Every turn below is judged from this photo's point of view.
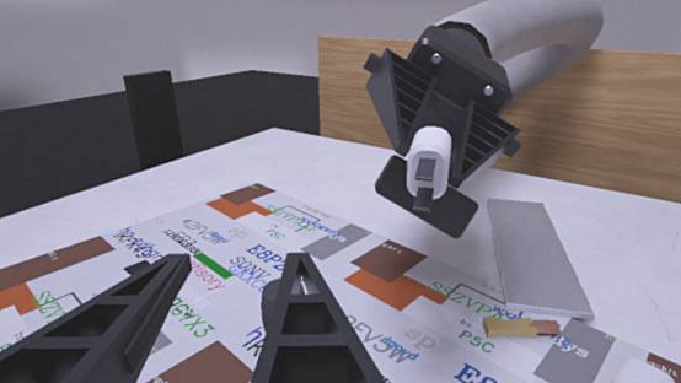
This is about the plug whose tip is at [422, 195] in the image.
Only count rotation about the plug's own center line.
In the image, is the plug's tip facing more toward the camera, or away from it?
Toward

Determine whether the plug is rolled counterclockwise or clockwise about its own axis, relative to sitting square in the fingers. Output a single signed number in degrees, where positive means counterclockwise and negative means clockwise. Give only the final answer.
+29
